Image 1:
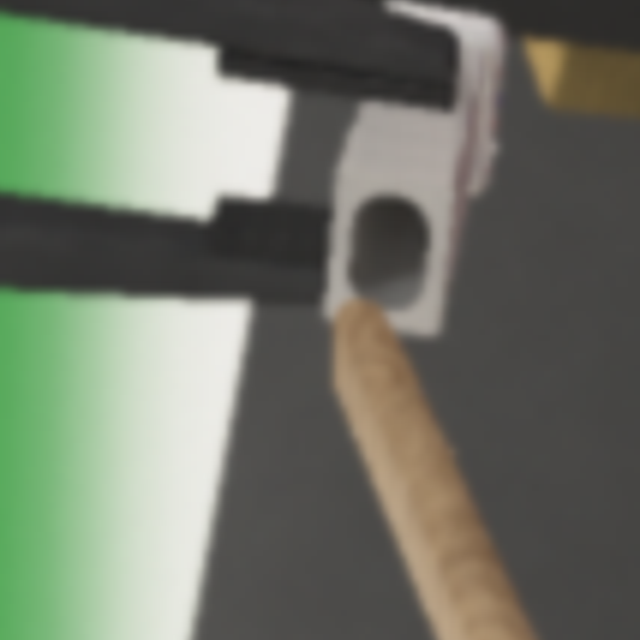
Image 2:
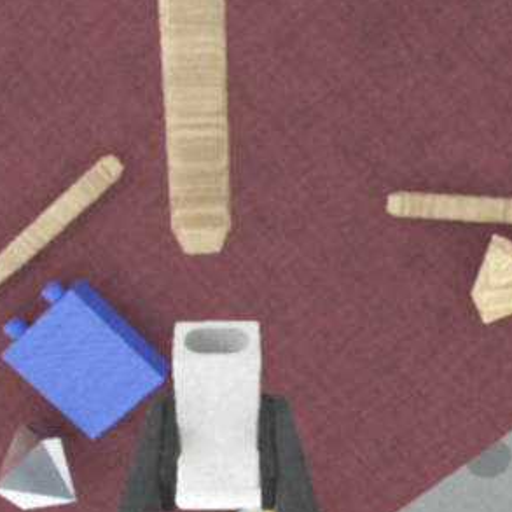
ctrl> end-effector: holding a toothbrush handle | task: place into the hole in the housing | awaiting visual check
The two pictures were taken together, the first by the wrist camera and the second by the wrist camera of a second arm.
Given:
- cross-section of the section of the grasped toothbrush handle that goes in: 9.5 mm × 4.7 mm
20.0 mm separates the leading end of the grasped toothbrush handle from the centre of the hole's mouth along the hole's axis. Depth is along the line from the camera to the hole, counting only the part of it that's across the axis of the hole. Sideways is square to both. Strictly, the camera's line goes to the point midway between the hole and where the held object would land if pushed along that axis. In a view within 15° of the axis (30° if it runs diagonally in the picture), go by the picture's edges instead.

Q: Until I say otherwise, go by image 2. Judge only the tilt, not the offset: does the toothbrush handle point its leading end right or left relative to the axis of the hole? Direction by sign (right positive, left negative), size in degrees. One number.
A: 0.3

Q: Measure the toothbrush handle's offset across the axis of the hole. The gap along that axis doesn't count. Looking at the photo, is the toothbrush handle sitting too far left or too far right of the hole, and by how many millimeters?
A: Too far left, 2 mm

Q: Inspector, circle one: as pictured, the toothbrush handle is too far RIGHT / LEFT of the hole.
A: Left

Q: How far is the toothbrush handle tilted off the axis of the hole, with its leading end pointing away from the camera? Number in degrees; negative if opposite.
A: -18.6

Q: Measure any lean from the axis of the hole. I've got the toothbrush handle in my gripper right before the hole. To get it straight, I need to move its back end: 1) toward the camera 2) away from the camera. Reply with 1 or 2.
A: 1

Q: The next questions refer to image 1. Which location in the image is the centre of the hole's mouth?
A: x=388, y=253

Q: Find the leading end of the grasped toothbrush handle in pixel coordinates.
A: x=351, y=329

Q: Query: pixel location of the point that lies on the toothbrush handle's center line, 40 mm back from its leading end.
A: x=457, y=574

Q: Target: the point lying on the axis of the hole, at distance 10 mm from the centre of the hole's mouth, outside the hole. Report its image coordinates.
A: x=375, y=300

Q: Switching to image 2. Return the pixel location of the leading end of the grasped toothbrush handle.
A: x=202, y=251

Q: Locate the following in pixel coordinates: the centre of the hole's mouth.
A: x=216, y=340

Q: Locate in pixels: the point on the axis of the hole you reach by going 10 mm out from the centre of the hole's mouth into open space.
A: x=215, y=296

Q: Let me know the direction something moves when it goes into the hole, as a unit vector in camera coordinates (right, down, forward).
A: [-0.01, 0.77, 0.63]

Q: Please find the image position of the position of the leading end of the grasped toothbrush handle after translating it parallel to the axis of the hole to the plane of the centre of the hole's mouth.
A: x=205, y=344

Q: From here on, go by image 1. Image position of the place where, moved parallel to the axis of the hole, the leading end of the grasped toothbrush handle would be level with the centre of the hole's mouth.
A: x=379, y=233

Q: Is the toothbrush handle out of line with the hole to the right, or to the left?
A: left

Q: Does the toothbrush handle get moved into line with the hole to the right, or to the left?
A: right
